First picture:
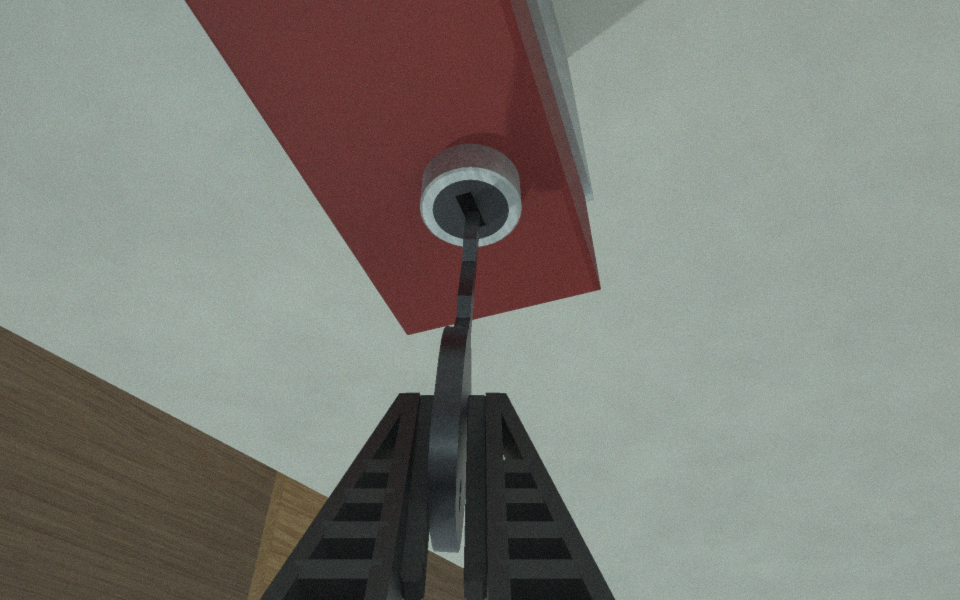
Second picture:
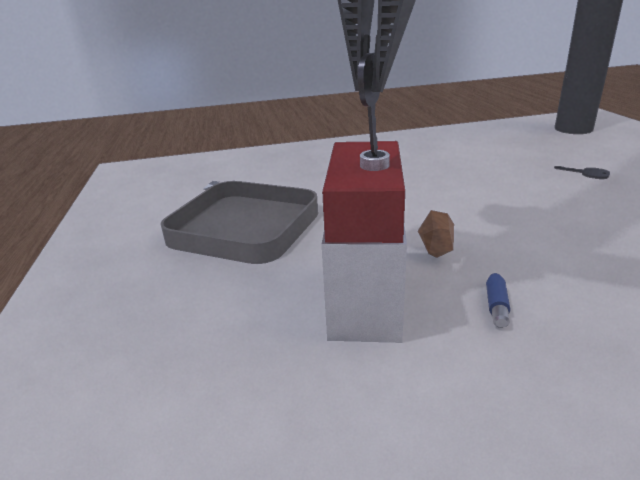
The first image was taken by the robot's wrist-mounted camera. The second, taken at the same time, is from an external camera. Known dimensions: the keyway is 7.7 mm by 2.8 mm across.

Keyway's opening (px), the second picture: (374, 154)
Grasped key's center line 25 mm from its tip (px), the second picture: (371, 112)
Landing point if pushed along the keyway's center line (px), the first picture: (473, 215)
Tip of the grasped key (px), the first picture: (473, 216)
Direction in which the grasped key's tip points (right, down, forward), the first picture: [0.06, -0.76, 0.65]
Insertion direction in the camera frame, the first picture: [0.00, -0.73, 0.69]
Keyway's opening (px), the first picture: (470, 210)
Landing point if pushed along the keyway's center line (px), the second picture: (374, 154)
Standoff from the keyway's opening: 0.3 mm

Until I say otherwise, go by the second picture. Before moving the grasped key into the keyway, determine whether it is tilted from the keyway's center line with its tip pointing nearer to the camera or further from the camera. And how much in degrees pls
Further, 2°
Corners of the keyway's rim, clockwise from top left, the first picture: (455, 196), (470, 191), (485, 225), (470, 229)

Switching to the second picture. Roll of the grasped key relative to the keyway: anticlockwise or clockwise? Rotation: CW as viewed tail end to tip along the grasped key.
Clockwise

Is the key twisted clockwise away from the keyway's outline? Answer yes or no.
Yes
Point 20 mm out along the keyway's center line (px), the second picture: (374, 120)
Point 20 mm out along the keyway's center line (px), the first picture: (469, 295)

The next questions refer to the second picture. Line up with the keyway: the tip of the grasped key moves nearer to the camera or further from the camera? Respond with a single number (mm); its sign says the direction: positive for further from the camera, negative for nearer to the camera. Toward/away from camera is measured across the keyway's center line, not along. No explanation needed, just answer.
1.1

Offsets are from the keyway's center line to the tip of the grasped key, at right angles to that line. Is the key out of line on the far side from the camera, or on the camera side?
On the camera side, 1.1 mm.
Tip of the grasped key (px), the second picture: (374, 154)

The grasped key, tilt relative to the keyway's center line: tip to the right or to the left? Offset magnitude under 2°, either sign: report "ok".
Right

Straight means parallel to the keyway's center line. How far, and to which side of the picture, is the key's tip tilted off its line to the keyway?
4° to the right

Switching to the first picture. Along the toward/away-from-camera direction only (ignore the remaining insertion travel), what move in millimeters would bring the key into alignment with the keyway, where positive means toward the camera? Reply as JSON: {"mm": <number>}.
{"mm": 1.0}

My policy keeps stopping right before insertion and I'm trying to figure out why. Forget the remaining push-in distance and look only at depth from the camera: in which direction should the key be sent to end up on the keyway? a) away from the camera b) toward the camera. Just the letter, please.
b
